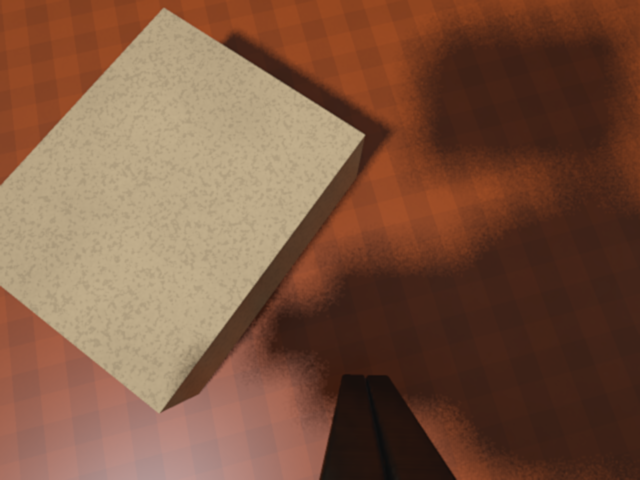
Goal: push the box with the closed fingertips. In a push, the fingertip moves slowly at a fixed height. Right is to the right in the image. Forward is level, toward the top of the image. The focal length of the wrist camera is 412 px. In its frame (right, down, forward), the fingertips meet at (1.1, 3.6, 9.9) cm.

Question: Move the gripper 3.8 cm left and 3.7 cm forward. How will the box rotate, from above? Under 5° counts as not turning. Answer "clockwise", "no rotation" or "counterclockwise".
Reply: no rotation
